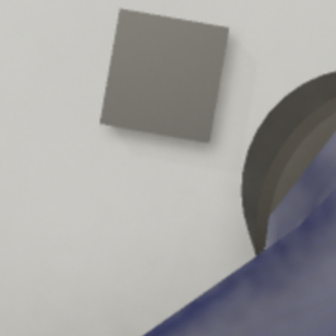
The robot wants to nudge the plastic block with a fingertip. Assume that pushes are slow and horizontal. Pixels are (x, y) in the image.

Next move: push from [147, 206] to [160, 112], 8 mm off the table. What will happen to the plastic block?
It slides along with almost no turn.

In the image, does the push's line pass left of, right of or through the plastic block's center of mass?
Through it

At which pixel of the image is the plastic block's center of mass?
[165, 73]

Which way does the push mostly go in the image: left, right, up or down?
up
